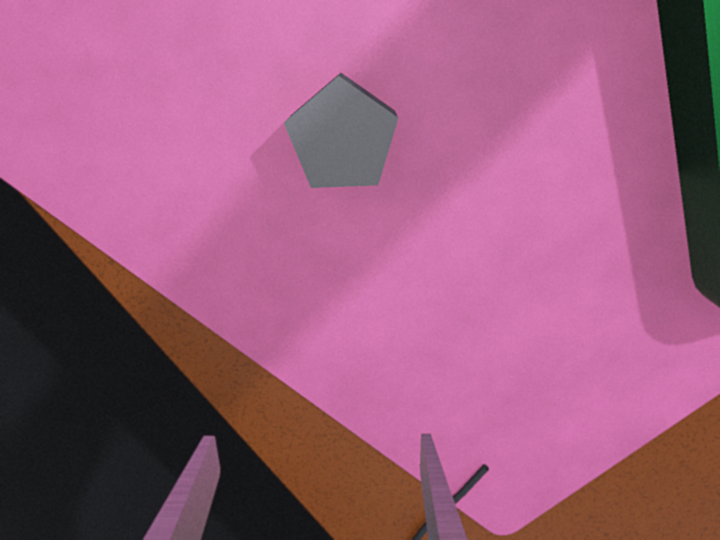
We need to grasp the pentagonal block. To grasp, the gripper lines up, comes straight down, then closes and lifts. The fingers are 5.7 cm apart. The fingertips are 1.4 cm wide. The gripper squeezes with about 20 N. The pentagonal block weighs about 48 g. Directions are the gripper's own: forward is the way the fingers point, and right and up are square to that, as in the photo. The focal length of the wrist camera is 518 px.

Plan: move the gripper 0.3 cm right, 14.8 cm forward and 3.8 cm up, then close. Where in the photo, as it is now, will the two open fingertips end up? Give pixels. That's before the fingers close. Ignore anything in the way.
(286, 184) and (397, 182)

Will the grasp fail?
No.

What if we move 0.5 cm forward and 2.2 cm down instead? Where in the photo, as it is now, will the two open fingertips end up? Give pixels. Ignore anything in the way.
(230, 495) and (416, 493)

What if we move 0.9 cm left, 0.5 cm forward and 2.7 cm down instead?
(203, 508) and (385, 506)

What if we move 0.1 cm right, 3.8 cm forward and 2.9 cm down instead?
(255, 437) and (409, 435)
